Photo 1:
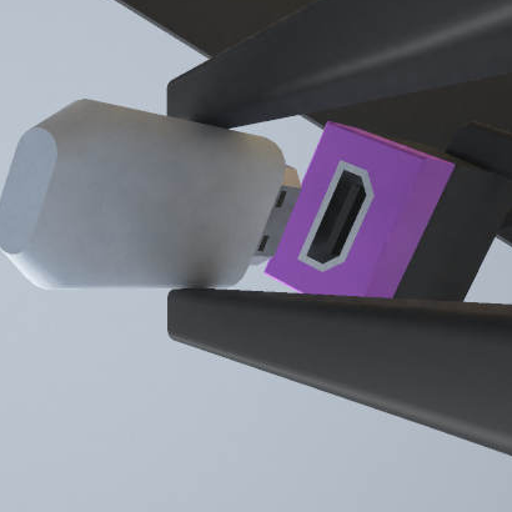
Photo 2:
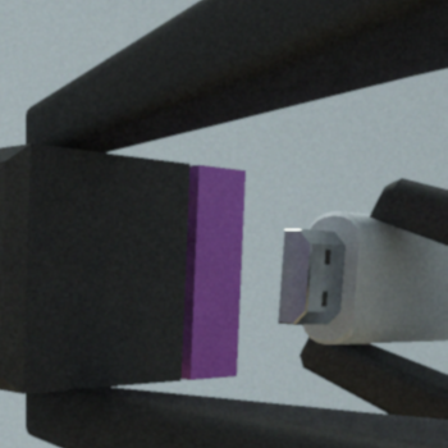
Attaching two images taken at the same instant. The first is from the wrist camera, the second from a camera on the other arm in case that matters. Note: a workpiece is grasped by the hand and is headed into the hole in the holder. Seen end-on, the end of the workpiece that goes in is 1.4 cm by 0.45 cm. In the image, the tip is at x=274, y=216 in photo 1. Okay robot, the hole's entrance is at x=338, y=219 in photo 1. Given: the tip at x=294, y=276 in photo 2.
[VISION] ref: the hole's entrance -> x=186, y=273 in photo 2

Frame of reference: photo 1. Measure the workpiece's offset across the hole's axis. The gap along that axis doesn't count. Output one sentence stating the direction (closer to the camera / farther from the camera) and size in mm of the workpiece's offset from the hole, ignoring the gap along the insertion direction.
The workpiece is 2 mm closer to the camera.
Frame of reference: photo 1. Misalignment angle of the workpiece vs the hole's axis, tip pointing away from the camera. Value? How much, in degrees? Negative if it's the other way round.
+2
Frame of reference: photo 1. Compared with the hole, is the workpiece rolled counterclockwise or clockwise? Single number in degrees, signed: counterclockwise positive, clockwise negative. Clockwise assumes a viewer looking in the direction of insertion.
+1
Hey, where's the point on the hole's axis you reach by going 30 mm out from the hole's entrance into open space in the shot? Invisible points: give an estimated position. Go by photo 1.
x=225, y=207
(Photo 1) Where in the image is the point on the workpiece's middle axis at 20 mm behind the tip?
x=189, y=208
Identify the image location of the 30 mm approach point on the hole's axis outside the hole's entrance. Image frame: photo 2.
x=308, y=275
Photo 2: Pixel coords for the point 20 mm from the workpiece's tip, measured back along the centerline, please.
x=368, y=279
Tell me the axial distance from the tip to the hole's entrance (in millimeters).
22
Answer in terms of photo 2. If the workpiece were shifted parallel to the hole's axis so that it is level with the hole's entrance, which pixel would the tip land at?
x=202, y=275
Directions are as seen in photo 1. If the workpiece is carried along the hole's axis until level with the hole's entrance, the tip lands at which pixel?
x=353, y=224
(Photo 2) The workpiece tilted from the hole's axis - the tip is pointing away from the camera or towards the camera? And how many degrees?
2 degrees away
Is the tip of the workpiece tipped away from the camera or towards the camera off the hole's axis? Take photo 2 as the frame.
away
